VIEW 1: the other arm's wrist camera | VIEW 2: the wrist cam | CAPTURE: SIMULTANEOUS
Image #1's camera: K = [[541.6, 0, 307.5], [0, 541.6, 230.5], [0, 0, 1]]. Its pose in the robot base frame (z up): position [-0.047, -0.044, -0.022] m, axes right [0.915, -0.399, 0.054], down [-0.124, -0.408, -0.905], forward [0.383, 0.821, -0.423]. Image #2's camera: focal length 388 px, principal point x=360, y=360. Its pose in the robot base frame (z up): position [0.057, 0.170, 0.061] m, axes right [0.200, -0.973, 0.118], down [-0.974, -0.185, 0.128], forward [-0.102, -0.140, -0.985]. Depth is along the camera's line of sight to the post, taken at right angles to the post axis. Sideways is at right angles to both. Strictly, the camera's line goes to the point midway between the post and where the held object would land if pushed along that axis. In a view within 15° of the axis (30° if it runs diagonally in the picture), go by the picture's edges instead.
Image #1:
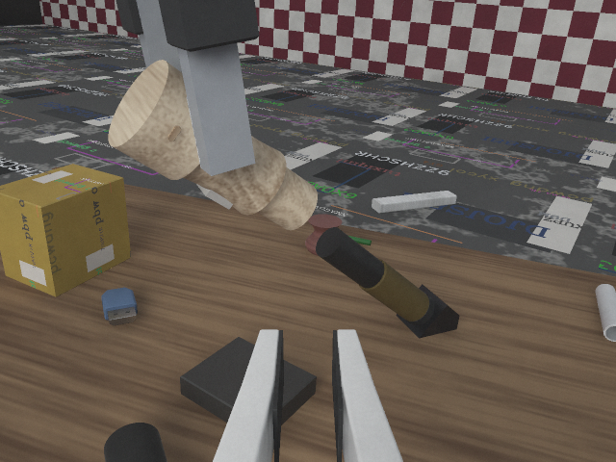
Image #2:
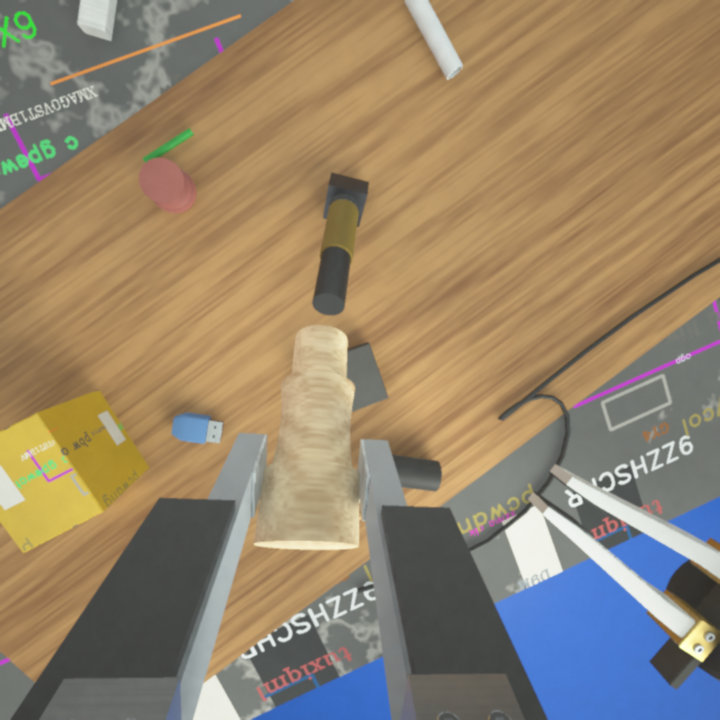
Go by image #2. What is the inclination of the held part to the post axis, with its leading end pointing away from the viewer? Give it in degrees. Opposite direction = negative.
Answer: -3.5
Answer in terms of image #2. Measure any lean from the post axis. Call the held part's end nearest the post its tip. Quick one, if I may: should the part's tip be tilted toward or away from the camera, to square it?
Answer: Away
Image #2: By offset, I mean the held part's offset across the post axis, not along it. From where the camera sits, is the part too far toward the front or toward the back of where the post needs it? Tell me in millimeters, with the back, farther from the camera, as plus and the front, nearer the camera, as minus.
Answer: -4.7 mm
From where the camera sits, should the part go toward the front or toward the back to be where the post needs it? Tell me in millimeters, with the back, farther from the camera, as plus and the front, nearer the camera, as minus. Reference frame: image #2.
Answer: +4.7 mm
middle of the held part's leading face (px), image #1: x=298, y=207
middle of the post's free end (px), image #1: x=328, y=242
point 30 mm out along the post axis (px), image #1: x=285, y=210
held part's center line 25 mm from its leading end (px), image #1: x=258, y=181
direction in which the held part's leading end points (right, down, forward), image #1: [0.67, 0.41, 0.62]
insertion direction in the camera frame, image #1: [0.66, 0.49, 0.57]
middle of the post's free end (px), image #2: x=328, y=304
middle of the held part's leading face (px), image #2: x=321, y=339
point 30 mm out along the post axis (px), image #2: x=320, y=353
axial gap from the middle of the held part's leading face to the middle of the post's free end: 25.3 mm
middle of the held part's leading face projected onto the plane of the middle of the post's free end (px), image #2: x=328, y=298
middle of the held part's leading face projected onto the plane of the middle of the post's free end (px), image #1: x=334, y=234
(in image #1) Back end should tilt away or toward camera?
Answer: away
